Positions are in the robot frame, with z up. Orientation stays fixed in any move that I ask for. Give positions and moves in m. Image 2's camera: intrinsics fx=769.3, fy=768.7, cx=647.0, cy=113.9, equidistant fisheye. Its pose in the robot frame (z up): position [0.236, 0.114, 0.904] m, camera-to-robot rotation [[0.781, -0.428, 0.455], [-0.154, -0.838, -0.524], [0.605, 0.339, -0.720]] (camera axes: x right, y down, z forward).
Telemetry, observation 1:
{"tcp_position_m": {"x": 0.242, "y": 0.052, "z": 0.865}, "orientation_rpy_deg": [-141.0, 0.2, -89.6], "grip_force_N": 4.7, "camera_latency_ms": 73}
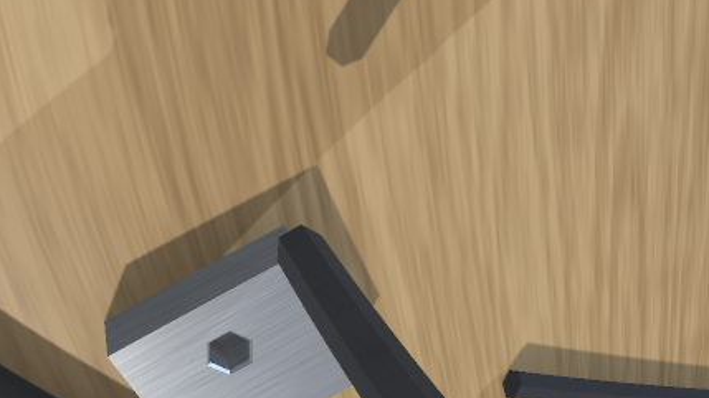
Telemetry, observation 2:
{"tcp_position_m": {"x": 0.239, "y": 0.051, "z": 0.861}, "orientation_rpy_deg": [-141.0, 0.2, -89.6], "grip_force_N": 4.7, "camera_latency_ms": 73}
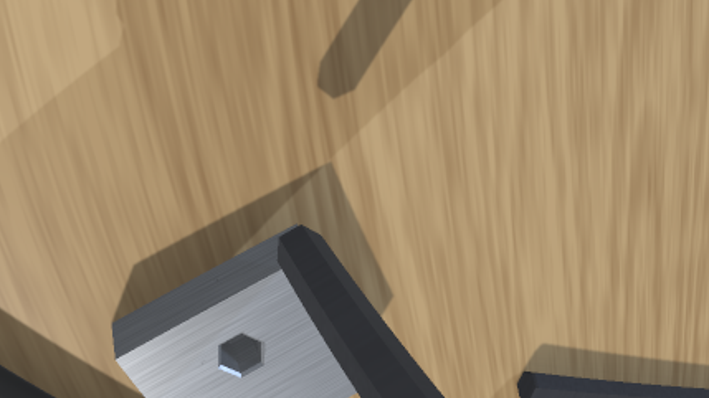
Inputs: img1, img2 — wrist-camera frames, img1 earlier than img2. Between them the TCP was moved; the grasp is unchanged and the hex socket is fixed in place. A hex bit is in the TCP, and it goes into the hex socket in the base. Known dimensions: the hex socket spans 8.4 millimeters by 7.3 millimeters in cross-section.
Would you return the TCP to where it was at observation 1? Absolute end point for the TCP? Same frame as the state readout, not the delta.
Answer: {"x": 0.242, "y": 0.052, "z": 0.865}
